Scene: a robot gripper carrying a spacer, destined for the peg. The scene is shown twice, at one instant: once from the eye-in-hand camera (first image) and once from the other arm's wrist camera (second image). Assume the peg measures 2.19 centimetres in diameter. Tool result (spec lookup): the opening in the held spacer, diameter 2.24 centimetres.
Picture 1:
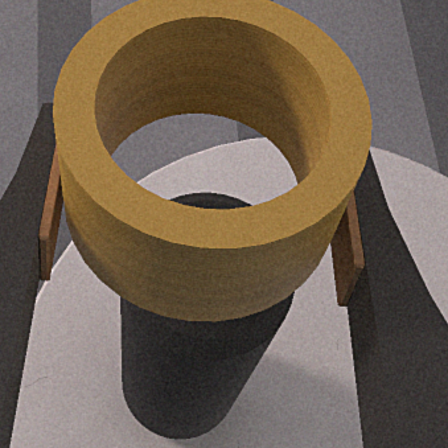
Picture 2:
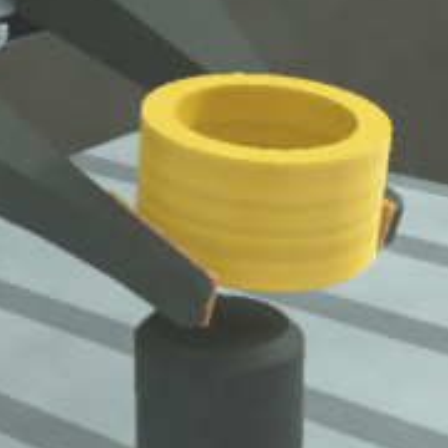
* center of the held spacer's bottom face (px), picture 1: (200, 195)
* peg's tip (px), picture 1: (209, 267)
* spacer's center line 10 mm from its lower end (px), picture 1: (207, 145)
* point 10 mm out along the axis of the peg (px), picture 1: (217, 236)
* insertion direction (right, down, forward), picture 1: [-0.06, 0.43, 0.90]
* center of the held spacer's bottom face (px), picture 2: (253, 238)
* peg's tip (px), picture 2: (218, 321)
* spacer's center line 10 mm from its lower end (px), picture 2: (260, 165)
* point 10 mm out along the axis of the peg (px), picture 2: (218, 250)
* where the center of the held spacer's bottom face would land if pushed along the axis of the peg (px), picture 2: (252, 325)
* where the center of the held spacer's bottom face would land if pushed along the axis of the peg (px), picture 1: (192, 235)

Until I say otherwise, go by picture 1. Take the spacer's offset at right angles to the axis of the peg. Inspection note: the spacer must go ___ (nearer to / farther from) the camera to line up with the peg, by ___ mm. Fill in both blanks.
Nearer to, 3.5 mm

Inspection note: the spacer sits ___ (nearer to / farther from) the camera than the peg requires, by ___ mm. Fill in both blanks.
Farther from, 3.5 mm

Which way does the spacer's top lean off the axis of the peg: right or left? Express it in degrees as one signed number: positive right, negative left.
-1

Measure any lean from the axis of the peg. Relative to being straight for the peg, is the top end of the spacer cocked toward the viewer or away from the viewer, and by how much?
Away from the viewer, 6°

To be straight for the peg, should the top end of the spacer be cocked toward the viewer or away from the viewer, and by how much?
Toward the viewer, 6°

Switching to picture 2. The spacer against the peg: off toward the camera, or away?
toward the camera

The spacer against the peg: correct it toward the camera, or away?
away
